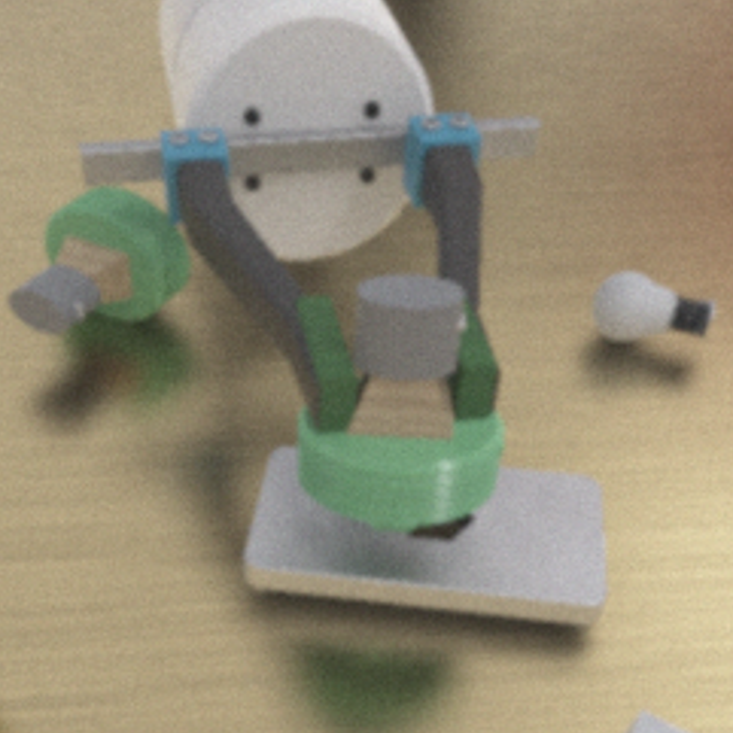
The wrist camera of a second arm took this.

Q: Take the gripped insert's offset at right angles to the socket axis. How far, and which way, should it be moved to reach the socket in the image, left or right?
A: 9.2 mm right
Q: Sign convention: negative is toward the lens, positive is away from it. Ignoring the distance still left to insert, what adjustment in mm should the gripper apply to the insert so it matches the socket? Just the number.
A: 8.4
